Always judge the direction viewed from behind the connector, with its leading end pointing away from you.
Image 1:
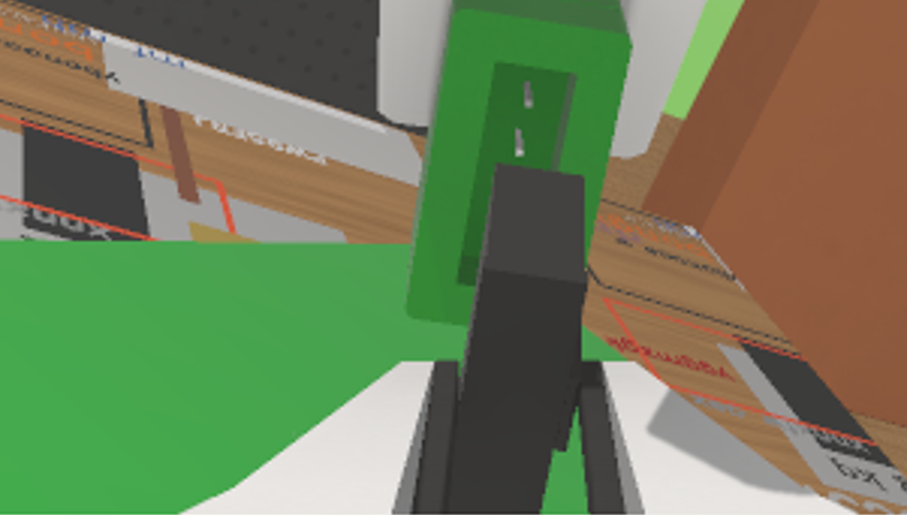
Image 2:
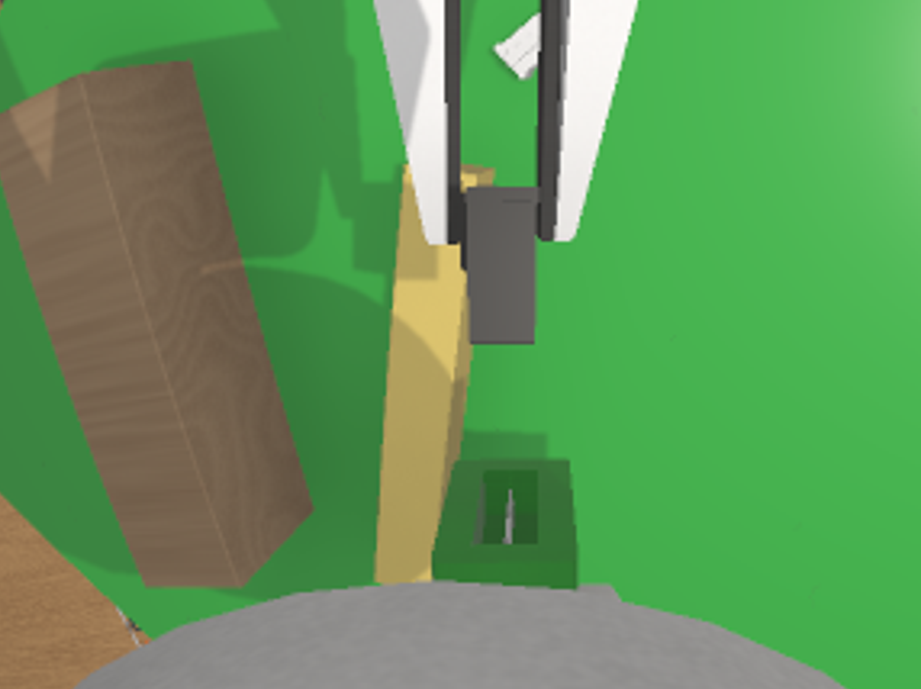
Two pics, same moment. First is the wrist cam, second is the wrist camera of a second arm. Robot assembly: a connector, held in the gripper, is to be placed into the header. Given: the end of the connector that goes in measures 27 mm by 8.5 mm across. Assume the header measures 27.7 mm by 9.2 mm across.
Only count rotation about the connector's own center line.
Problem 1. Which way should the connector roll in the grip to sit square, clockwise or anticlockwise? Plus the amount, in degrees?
anticlockwise, 9 degrees
